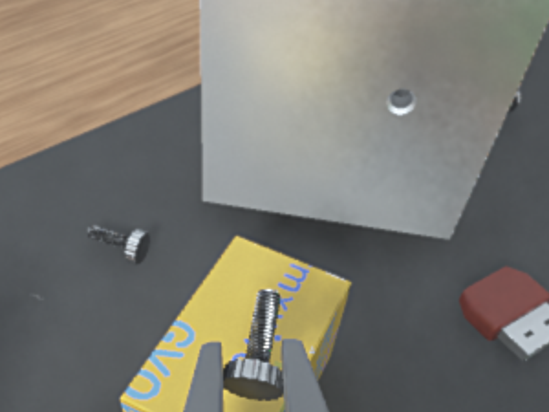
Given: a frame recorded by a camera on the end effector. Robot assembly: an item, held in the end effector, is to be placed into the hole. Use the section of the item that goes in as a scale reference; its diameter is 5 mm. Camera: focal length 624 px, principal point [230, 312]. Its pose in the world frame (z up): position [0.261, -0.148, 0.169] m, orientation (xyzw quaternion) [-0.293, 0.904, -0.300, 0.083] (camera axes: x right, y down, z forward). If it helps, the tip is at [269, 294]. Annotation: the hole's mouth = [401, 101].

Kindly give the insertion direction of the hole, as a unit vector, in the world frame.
[0.41, -0.91, 0.00]

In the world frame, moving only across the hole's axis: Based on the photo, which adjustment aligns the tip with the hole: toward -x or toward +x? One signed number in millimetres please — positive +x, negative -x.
-23

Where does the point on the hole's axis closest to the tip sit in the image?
[389, 333]

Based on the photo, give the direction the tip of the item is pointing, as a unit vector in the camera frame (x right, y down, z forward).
[0.19, -0.88, 0.45]

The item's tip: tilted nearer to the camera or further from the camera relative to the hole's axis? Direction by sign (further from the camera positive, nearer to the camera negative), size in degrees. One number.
-9

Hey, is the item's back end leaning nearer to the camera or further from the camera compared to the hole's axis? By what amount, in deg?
Further, 9°

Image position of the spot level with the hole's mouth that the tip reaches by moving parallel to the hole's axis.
[314, 69]

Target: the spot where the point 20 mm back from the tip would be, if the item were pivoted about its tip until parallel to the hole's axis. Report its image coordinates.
[252, 379]

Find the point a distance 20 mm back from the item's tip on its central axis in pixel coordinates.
[252, 386]

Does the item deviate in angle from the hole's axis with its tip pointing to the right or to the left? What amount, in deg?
0°

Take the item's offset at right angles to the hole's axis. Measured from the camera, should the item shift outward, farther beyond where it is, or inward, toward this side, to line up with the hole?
Outward

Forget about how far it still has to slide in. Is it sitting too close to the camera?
Yes

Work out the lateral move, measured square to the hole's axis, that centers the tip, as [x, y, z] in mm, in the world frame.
[-23.3, -10.6, -6.2]

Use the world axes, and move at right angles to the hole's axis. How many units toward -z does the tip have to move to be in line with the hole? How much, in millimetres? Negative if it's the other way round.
+6

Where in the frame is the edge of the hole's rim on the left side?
[390, 101]

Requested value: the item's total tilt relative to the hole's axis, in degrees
9°
